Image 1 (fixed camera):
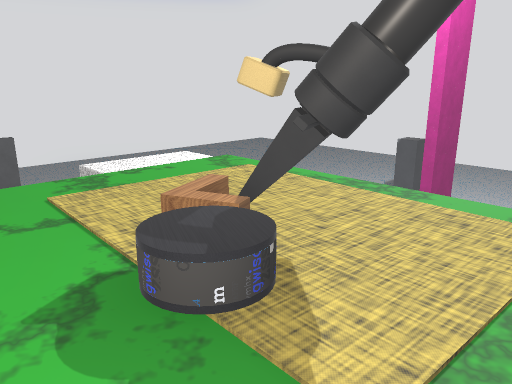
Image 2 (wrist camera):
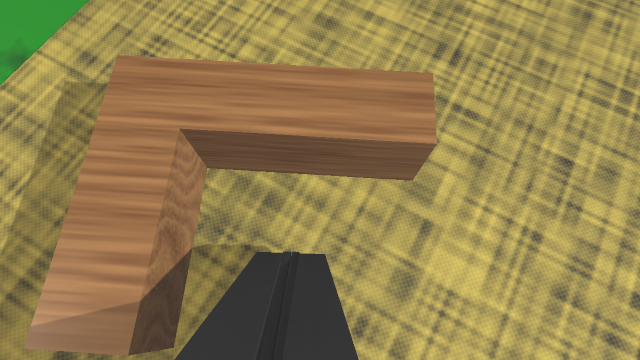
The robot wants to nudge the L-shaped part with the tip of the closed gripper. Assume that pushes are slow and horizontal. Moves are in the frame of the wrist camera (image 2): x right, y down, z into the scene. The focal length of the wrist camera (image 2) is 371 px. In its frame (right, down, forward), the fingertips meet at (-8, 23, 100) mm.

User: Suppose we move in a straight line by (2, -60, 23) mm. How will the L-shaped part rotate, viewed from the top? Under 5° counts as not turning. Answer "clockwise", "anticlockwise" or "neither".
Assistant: anticlockwise
